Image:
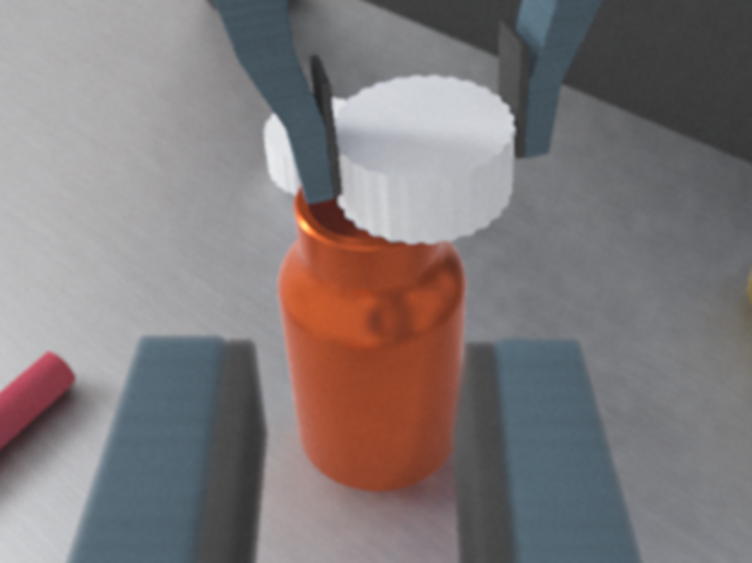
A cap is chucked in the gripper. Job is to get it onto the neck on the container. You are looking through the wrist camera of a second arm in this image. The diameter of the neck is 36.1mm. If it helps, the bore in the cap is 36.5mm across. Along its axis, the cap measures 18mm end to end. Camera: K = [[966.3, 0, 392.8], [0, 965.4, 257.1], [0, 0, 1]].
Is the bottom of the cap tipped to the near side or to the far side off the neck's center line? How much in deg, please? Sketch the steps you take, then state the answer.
Bottom at (424, 186)
10 mm back along its center line: (423, 152)
If it were straight, that would be at (424, 153)
The difference has a component of 0.9 px to the far side
At about 2.64 px/mm, that's 0.9 / 2.64 = 0.3 mm
Its back end leans asin(0.3 / 10) = 2° that way, so its bottom points to the near side
Final answer: near side, 2°

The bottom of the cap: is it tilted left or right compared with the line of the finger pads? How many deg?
0°

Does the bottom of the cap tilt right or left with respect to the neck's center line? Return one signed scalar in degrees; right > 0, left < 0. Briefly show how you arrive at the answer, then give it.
Bottom at (424, 186)
10 mm back along its center line: (423, 152)
If it were straight, that would be at (424, 153)
The difference has a component of 1.3 px left
At about 4.3 px/mm, that's 1.3 / 4.3 = 0.3 mm
Its back end leans asin(0.3 / 10) = 2° that way, so its bottom points right
Final answer: 2
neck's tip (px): (368, 197)
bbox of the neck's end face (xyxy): [296, 153, 439, 246]
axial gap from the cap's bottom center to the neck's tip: 3.1 mm
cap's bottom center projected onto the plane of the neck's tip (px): (424, 196)
